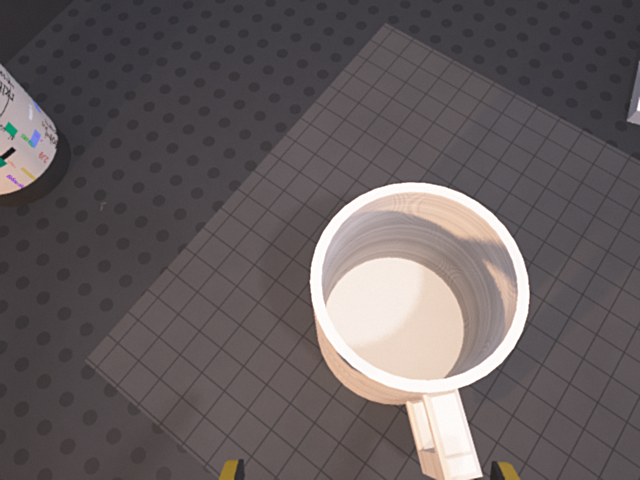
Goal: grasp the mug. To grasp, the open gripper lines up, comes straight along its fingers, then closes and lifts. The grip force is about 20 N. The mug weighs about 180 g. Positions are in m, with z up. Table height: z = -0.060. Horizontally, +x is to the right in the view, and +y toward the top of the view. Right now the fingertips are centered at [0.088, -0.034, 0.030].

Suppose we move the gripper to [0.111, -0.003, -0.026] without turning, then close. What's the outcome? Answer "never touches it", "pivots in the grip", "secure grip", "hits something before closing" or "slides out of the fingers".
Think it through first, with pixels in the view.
Open fingertips: [328, 376] and [497, 376]
Their height above the table: 0.034 m
Way in: clear.
The fingers overlap it by 0.045 m from their tips.
Width at the pads: 0.048 m
Once gripped, the pads press on it head-on.
Weight: about 180 g
Center of mass: [405, 323]
The pads can hold that.
Answer: secure grip

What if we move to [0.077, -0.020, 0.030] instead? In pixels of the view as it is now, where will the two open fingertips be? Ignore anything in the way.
[210, 417] and [447, 418]

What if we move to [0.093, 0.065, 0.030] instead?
[274, 160] and [470, 159]

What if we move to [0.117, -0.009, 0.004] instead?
[343, 384] and [543, 385]

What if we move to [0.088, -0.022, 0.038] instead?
[242, 423] and [494, 425]

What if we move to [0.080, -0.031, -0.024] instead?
[247, 449] and [426, 450]
